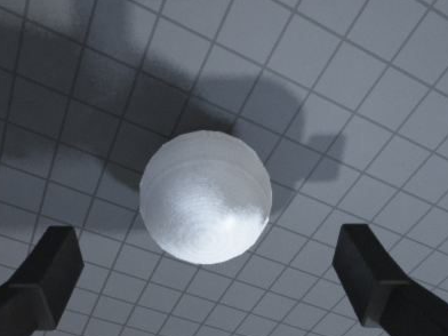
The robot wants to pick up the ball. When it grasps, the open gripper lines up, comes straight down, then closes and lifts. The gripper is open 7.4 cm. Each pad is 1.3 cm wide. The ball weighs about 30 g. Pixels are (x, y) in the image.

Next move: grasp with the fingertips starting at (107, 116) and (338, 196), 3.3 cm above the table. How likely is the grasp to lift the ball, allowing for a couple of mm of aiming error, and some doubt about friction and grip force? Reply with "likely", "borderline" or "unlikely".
unlikely
